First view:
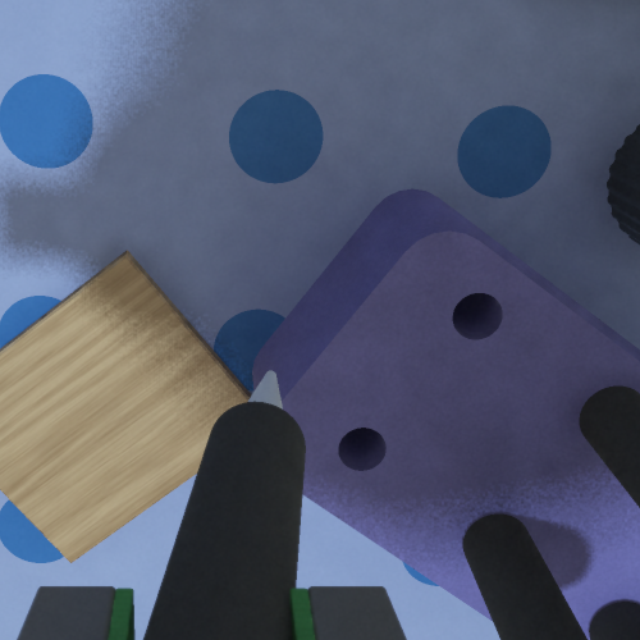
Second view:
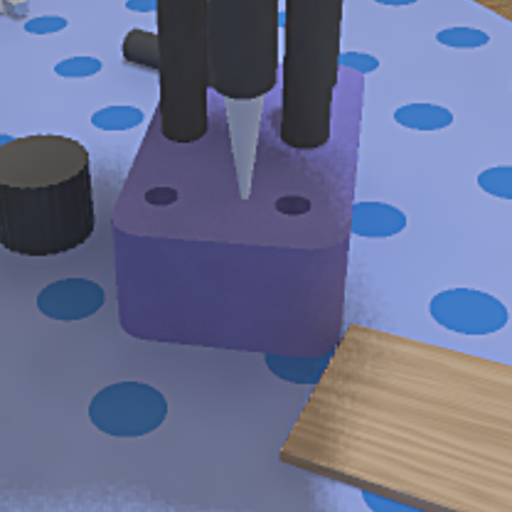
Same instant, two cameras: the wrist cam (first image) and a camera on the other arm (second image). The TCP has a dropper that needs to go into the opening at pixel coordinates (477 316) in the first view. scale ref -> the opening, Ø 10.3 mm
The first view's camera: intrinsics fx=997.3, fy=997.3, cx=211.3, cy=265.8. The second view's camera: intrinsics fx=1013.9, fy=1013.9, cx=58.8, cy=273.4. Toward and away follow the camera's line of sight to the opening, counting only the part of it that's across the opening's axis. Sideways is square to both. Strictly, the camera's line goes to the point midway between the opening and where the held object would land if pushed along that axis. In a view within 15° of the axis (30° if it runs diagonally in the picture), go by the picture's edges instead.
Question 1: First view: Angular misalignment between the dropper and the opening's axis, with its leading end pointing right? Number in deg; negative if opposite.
+4

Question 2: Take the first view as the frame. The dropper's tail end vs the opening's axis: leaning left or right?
left

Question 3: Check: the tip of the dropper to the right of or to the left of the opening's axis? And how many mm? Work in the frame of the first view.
left, 41.1 mm

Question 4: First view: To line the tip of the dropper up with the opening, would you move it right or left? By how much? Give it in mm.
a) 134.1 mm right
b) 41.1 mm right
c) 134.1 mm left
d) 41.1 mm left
b

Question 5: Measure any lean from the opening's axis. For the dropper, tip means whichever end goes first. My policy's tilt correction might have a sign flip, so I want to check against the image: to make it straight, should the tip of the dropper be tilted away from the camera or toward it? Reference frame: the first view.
The tip should be tilted toward the camera.

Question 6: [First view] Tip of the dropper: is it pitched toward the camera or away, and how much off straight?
Away, 7°
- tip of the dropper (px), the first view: (271, 375)
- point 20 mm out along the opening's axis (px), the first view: (504, 353)
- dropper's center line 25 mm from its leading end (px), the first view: (261, 424)
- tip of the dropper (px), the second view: (244, 196)
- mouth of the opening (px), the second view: (161, 196)
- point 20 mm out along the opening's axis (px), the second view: (158, 136)
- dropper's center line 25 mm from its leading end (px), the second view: (244, 114)
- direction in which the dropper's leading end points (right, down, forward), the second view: [0.14, 0.70, 0.70]
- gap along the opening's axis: 23.5 mm
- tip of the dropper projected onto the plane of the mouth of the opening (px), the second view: (243, 272)
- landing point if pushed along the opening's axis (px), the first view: (264, 330)

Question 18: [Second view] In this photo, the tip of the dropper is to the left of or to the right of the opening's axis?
right

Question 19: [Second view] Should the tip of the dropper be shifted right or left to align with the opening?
left
